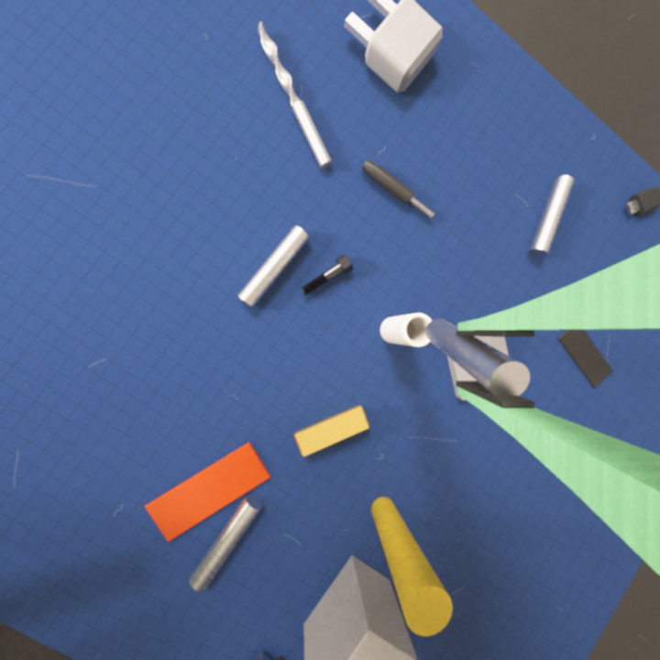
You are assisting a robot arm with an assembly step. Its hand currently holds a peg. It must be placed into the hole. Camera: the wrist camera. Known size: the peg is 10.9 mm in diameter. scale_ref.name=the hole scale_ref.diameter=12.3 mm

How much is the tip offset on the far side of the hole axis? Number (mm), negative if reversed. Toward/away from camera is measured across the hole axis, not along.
2.0
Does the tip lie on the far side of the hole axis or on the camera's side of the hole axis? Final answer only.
Far side
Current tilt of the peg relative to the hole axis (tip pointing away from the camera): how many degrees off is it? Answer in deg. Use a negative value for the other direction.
4
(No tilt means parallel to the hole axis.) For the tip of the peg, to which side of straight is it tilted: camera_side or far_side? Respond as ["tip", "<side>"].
["tip", "far_side"]
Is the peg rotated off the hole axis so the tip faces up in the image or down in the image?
Up
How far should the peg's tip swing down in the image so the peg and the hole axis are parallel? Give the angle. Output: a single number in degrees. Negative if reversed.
15
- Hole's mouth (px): (418, 330)
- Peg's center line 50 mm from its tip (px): (508, 379)
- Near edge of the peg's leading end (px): (425, 330)
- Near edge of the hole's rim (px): (406, 330)
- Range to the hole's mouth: 14.8 cm
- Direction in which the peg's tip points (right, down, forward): [-0.07, -0.26, 0.96]
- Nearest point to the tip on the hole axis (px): (433, 329)
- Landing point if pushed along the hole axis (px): (422, 330)
